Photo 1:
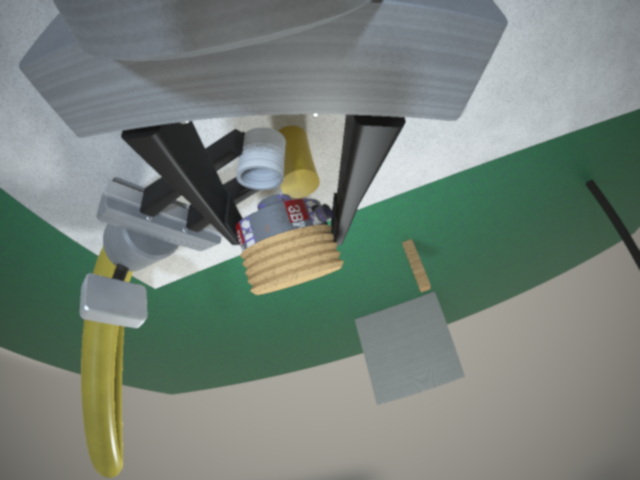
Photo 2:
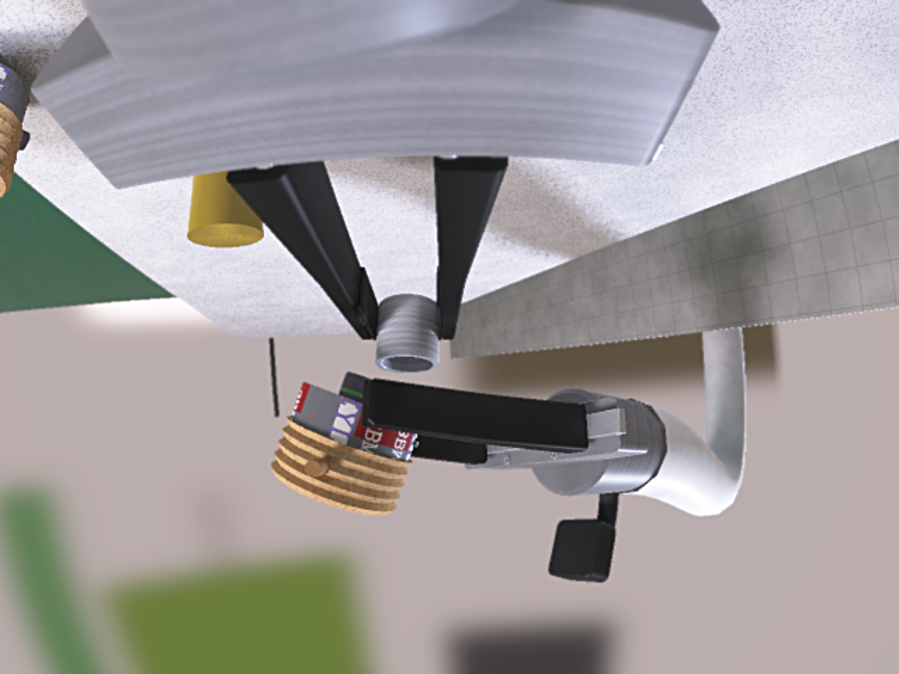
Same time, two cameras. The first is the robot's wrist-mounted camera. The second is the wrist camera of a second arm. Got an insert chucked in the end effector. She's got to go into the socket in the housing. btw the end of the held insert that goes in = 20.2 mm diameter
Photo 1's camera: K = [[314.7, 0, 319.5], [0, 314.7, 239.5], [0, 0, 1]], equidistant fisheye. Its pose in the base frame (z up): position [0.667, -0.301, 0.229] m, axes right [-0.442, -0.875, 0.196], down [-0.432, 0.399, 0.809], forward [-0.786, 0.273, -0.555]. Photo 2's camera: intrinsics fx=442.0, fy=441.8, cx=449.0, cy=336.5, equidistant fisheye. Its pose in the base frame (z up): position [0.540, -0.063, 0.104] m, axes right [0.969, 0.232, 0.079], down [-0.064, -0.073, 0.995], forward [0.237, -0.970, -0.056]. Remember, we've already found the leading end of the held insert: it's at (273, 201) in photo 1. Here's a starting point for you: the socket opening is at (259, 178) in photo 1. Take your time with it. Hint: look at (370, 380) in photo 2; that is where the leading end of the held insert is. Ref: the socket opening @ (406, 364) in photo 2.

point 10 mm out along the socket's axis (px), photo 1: (258, 194)
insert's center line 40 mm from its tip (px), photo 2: (337, 474)
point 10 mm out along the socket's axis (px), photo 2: (406, 388)
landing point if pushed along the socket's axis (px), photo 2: (371, 362)
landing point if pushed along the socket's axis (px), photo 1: (274, 189)
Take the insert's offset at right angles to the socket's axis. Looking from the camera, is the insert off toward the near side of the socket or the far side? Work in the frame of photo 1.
Far side
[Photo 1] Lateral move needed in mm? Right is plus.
-9 mm
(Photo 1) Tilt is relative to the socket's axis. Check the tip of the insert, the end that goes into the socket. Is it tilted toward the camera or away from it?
Toward the camera
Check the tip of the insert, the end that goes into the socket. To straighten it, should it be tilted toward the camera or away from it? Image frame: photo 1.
Away from it
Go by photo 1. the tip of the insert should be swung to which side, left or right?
right
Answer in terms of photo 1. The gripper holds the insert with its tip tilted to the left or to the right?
The tip is tilted to the left.
